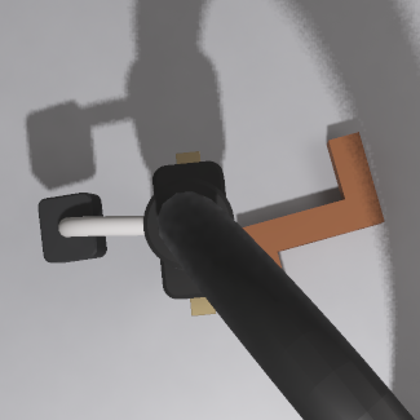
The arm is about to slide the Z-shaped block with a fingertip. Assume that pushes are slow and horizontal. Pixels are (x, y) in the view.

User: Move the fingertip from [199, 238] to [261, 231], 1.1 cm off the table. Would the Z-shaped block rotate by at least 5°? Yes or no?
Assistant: No

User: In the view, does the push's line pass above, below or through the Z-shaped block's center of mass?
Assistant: Through it
